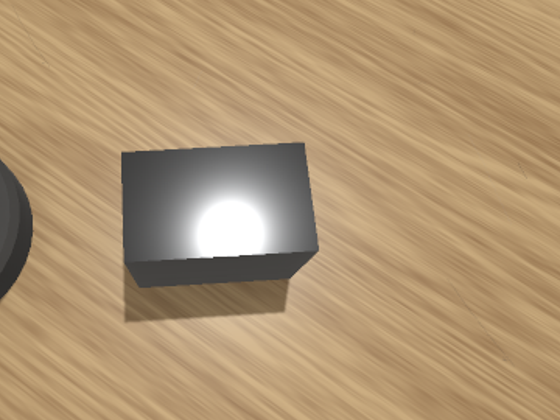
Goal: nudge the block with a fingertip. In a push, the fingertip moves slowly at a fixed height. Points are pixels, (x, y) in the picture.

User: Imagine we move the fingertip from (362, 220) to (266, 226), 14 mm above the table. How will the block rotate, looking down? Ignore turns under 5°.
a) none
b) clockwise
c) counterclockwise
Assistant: a
